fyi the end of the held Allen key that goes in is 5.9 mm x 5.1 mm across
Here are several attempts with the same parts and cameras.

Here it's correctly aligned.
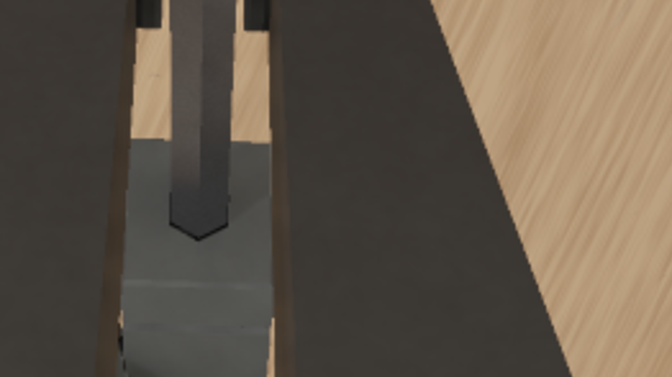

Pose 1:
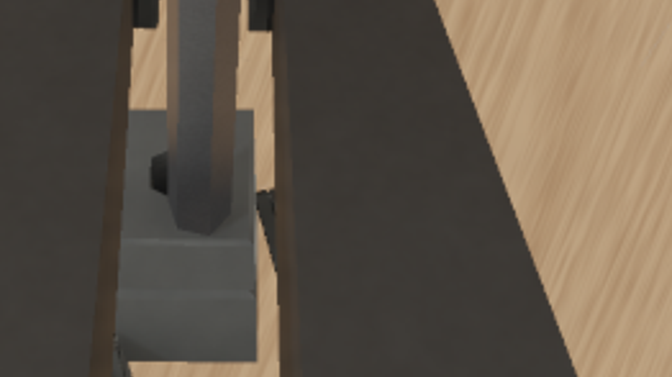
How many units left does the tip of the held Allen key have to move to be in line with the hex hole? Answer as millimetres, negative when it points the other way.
1.6

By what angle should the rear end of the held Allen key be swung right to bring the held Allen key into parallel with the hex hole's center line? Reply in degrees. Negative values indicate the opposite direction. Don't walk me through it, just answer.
-3
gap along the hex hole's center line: 0.4 mm

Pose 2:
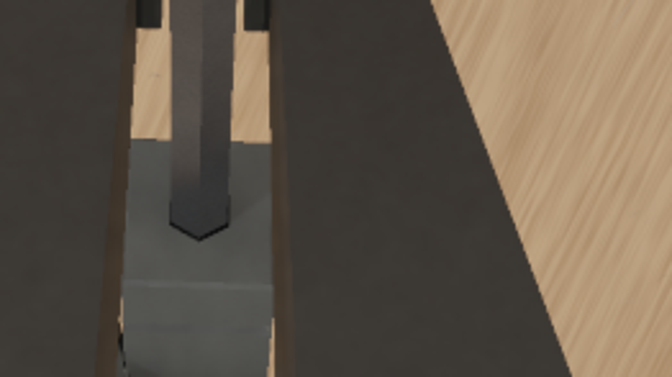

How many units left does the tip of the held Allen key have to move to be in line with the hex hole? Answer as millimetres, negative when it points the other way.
0.0

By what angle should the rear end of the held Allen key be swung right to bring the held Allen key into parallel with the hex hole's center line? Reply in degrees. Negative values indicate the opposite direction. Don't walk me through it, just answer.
0
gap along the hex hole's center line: 0.2 mm

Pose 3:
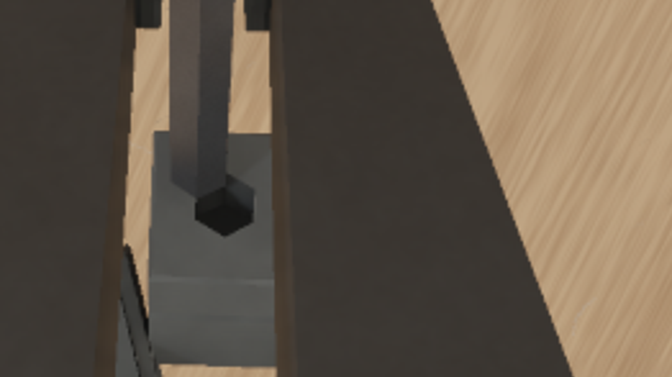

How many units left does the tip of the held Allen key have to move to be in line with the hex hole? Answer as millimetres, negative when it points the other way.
-2.6

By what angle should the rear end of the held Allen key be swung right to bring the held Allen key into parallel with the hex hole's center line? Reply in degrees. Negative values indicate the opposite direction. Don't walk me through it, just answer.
0
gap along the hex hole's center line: 0.2 mm

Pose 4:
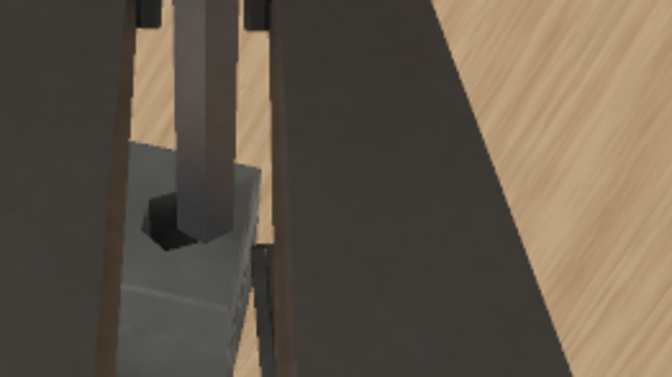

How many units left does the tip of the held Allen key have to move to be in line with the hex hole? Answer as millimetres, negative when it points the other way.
2.9

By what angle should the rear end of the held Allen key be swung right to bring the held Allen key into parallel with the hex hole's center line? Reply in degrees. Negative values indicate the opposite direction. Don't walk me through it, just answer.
0
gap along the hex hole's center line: 2.4 mm

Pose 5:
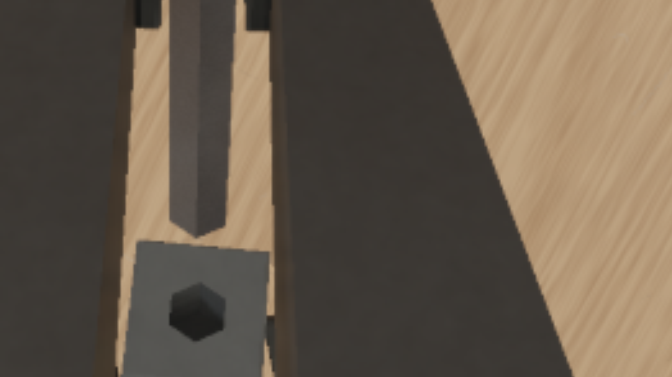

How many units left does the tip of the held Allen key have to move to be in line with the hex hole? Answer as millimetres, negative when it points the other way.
-0.1

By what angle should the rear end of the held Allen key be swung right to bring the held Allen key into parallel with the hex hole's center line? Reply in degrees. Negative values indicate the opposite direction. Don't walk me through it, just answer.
0
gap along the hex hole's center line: 21.4 mm

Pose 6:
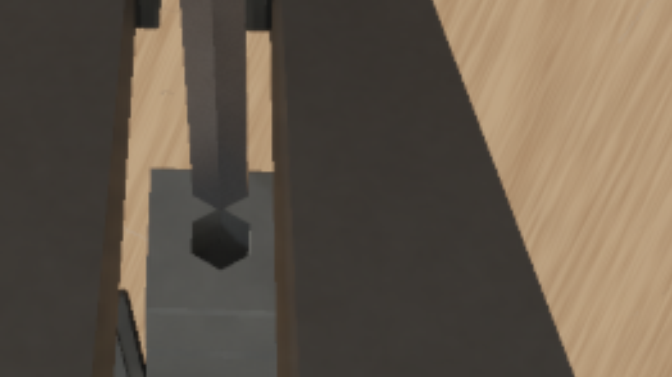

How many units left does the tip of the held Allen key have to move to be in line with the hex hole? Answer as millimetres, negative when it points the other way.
-0.2

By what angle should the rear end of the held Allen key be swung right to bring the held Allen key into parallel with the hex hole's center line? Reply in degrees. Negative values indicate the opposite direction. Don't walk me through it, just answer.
2
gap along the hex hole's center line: 6.1 mm

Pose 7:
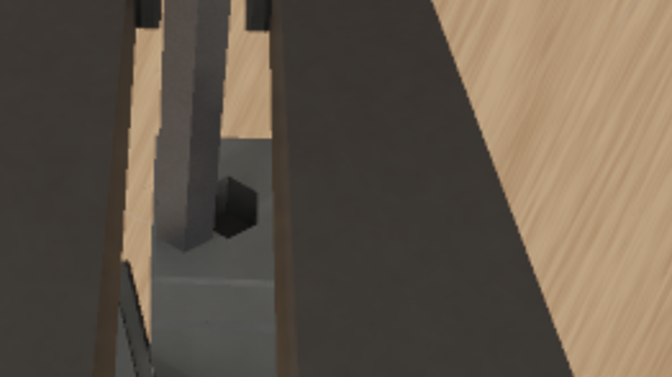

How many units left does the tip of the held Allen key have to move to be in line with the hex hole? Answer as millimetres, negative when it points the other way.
-3.9

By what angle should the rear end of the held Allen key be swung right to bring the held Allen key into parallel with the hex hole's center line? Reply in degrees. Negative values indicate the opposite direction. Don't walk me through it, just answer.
-1
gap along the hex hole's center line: 0.2 mm
